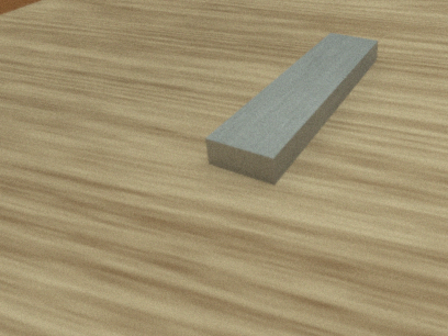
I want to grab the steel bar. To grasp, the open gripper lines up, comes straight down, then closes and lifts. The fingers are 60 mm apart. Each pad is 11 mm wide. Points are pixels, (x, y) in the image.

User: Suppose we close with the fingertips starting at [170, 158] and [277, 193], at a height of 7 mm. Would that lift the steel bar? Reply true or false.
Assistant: false
